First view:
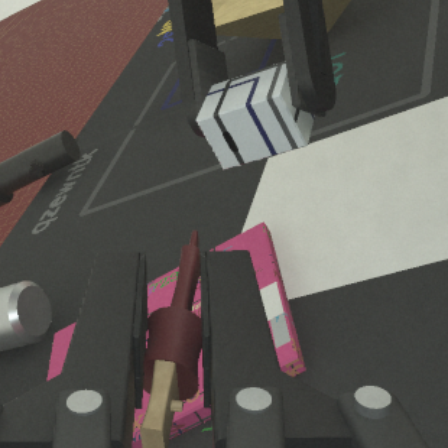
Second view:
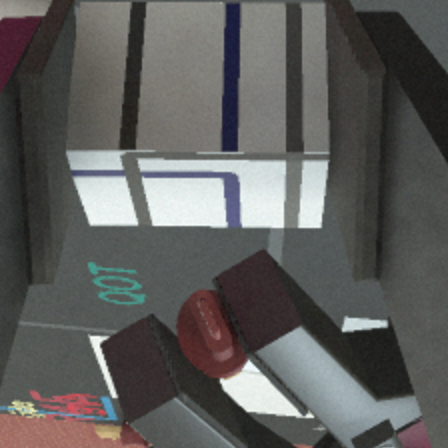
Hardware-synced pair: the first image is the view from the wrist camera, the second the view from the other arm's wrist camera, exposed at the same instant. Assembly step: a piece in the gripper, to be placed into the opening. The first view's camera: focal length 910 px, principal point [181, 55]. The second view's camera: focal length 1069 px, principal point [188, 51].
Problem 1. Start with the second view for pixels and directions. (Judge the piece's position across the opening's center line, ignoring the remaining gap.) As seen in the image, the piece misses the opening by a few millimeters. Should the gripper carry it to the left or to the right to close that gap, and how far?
To the left, 3.0 mm

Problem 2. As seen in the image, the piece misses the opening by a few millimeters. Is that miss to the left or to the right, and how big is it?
To the right, 3.0 mm

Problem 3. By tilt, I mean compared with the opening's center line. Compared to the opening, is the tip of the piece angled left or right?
Left.

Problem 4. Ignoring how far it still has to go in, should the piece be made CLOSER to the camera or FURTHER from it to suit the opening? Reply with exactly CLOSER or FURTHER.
FURTHER

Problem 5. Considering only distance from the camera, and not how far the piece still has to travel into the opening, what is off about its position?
It is too close to the camera

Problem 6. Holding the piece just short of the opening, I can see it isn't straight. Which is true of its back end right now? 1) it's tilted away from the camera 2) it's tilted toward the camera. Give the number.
1

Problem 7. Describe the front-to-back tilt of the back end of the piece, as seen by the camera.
Leaning away from the camera

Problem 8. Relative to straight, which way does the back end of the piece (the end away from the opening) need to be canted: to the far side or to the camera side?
Camera side
